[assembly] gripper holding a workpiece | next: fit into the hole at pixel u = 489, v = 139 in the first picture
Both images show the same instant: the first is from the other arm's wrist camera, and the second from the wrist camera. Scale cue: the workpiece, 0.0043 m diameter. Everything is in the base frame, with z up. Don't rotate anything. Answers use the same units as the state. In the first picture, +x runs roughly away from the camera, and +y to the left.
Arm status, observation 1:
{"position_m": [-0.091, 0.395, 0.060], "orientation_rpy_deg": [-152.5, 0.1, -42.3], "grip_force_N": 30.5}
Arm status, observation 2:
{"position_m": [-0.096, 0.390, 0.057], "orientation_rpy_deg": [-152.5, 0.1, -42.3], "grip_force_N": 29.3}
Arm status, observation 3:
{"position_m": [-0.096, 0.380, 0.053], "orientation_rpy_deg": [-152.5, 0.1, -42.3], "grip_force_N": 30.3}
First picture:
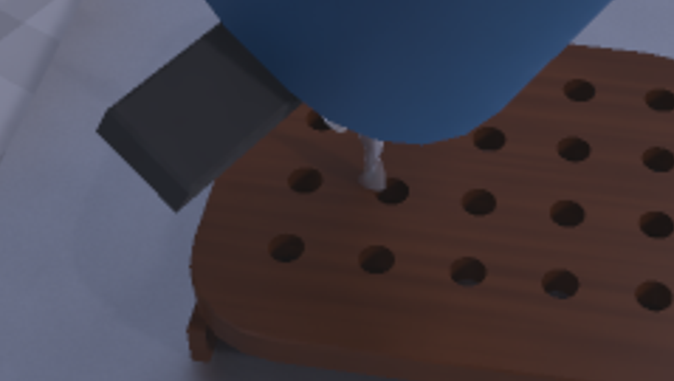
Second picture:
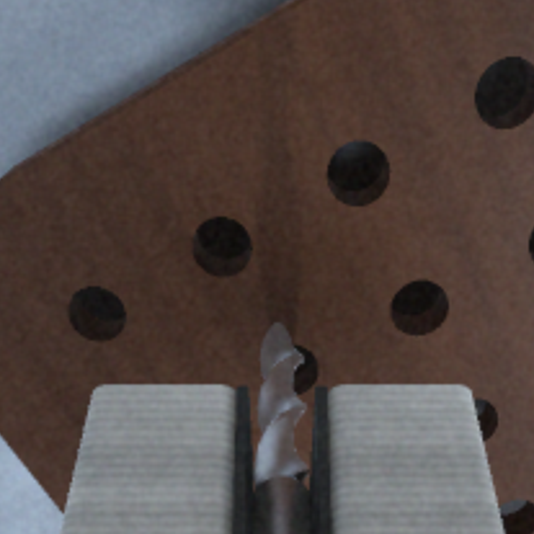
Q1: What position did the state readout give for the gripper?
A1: [-0.096, 0.380, 0.053]
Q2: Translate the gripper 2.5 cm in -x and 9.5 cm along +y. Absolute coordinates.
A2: [-0.121, 0.475, 0.053]
